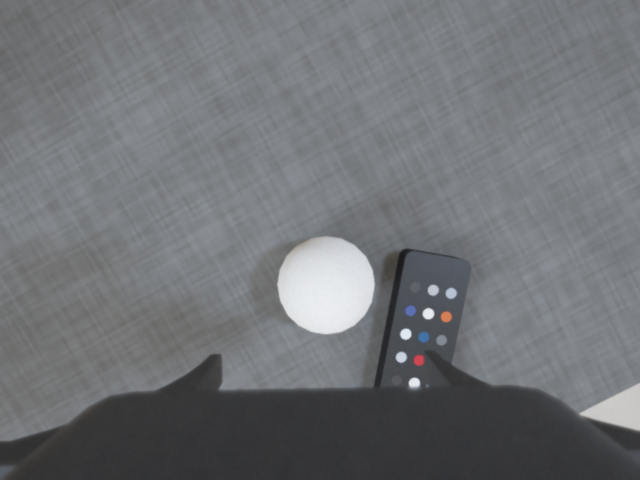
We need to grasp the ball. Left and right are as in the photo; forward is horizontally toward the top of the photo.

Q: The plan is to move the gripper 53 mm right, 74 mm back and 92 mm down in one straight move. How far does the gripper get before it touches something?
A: All the way
